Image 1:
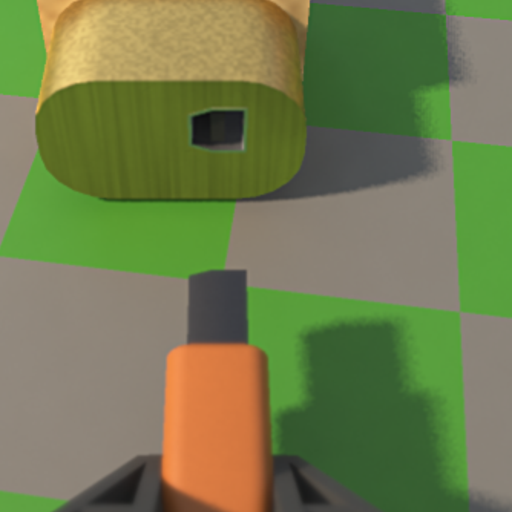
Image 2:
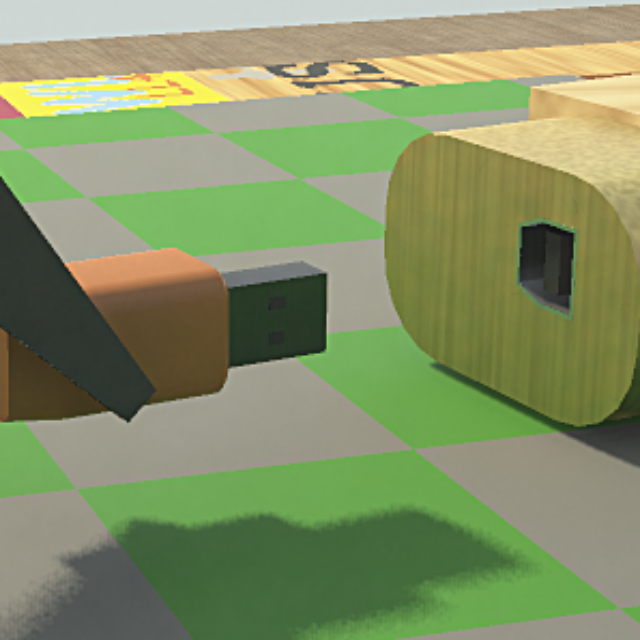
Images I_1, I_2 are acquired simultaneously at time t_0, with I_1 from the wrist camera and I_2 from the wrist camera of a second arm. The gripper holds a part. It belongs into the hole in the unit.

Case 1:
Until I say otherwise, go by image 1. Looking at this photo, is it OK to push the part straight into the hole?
Yes. It's lined up and straight, so push it straight in.
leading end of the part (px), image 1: (217,286)
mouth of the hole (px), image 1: (217,130)
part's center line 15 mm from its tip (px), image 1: (217,392)
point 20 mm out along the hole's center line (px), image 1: (217,235)
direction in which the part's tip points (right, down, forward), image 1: [0.00, -0.73, 0.68]
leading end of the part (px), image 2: (307,301)
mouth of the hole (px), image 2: (545,264)
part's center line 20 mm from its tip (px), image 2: (124,330)
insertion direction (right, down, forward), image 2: [0.94, -0.12, 0.31]
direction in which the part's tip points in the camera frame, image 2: [0.94, -0.12, 0.31]
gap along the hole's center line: 28 mm
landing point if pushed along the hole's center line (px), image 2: (545,264)
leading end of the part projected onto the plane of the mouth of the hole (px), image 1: (217,130)

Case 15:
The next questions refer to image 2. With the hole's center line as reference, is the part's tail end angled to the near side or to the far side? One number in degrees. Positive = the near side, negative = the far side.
0
